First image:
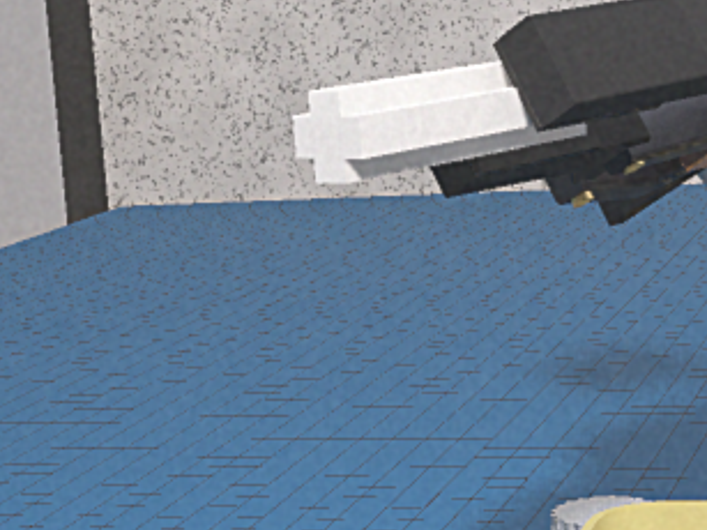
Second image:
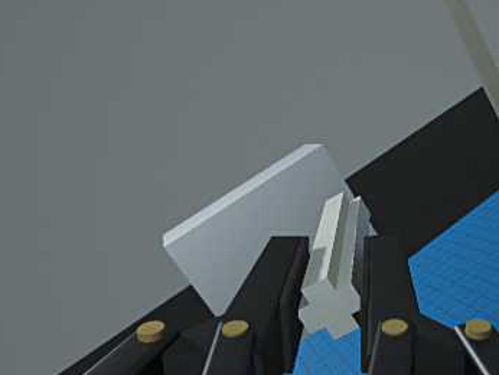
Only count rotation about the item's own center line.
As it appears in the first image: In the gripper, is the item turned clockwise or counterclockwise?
Clockwise
